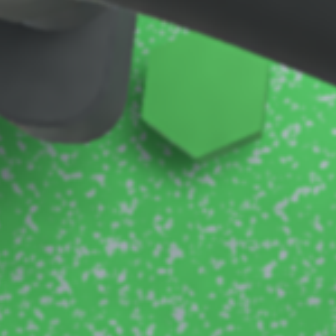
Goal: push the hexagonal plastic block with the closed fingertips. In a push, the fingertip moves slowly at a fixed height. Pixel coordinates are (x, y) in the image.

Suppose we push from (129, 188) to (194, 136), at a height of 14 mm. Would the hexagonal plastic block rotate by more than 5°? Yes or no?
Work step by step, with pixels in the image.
In the image, it goes mostly right.
The center of mass is at (207, 94).
The push's line passes below the center of mass.
Pushing right, below the center of mass, turns it counterclockwise.
Answer: Yes
